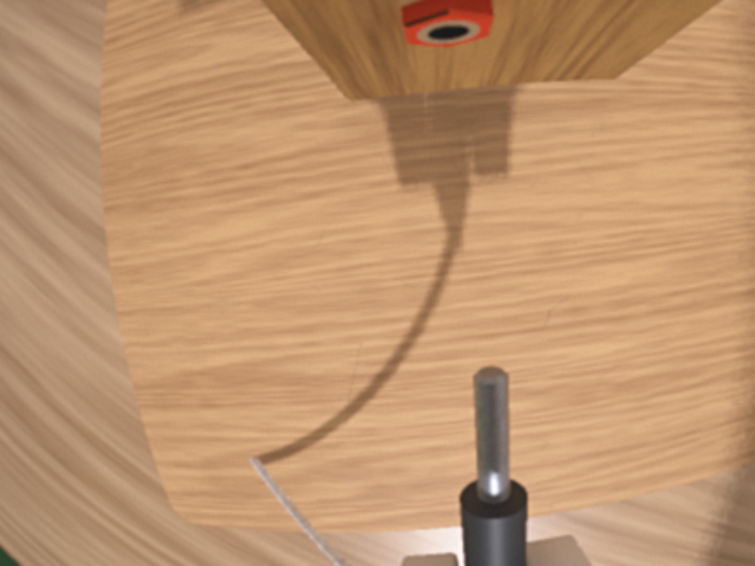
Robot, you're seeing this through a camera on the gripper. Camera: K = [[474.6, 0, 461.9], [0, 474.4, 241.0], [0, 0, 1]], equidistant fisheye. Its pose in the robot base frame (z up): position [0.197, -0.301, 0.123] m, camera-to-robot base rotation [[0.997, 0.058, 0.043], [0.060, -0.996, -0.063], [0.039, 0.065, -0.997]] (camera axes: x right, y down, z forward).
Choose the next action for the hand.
Swing the held banana plug's back end 3.7° right and 5.6° closer to the camera, pivoting on its tip. Shift the held banana plug 0.6 mm left. Then guide it straight in.
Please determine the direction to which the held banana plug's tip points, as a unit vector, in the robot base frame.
[-0.11, 0.99, 0.10]
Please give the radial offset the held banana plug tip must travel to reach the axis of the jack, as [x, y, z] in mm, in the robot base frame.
[-0.6, -0.1, 0.0]
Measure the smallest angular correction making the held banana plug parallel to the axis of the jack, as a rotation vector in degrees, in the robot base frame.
[-6, -1, 3]
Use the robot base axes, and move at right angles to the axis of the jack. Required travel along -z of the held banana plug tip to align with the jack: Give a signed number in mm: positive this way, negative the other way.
0.0
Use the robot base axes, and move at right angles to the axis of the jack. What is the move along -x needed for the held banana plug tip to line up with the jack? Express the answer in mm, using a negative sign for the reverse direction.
0.6
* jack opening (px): [448, 32]
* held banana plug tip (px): [490, 371]
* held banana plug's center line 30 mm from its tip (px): [494, 558]
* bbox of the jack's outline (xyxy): [427, 24, 469, 39]
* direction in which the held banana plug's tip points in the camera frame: [-0.05, -0.98, -0.17]
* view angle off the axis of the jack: 68.7°
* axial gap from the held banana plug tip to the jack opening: 37.1 mm
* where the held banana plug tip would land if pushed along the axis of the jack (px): [454, 32]
